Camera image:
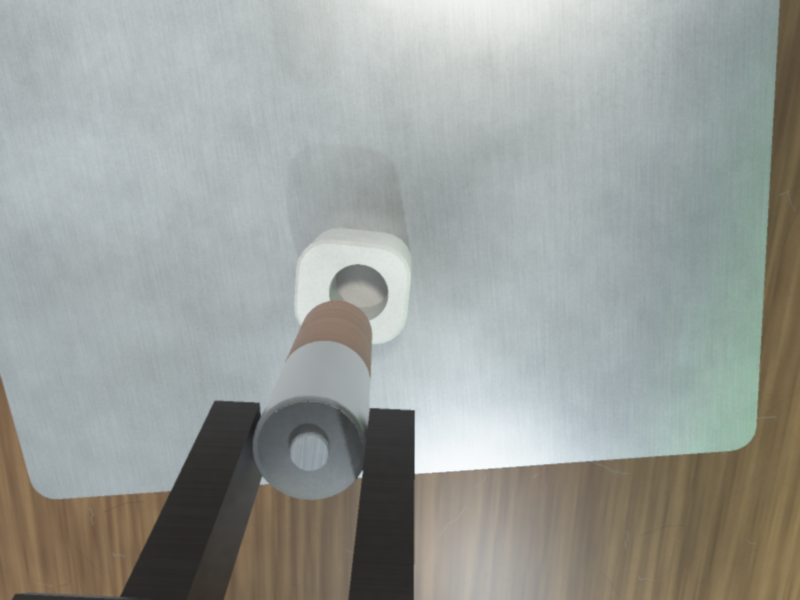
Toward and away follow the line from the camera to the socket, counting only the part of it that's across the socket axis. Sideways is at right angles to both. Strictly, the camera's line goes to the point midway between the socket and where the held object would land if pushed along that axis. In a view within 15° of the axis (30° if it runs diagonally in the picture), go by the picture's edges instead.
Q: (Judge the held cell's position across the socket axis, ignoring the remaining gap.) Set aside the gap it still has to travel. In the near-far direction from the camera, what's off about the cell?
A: It's too far from the camera.

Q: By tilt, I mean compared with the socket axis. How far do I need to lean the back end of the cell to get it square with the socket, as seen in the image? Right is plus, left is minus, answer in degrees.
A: -2.9°

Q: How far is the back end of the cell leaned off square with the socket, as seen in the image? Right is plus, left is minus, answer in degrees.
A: 2.9°

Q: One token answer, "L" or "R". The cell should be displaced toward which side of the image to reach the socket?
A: R

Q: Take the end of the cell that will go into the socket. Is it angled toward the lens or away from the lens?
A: Away from the lens
